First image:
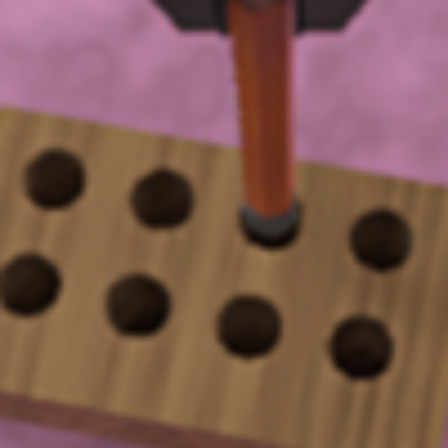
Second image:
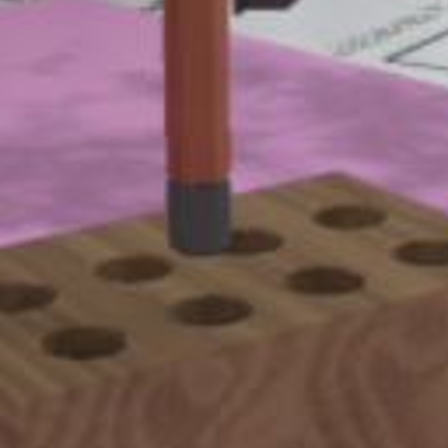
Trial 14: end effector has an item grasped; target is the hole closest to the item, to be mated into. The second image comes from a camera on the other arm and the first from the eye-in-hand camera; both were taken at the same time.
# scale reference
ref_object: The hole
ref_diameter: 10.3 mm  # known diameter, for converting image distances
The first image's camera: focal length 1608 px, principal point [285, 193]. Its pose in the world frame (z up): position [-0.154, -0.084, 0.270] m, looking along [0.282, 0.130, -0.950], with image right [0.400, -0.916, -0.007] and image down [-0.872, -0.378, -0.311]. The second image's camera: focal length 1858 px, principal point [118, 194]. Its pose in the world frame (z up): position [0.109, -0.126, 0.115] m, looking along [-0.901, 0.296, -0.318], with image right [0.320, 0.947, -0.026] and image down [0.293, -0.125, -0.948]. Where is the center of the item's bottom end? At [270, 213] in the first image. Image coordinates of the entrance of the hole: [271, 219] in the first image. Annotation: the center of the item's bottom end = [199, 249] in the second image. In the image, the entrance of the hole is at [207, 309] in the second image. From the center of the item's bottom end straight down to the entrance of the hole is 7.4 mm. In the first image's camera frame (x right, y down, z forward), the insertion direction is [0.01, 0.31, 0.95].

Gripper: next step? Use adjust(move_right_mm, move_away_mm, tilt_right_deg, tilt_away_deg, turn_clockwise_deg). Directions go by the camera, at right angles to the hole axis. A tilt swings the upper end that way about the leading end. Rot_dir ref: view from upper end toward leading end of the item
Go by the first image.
adjust(0.1, 1.3, 0, 0, 0)
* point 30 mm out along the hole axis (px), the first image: [268, 155]
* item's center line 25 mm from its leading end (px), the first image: [268, 159]
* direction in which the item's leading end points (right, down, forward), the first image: [0.00, 0.31, 0.95]
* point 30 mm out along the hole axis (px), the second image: [204, 70]
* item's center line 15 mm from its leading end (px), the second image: [197, 130]
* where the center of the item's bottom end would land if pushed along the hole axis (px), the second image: [200, 306]
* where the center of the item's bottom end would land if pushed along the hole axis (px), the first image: [271, 227]
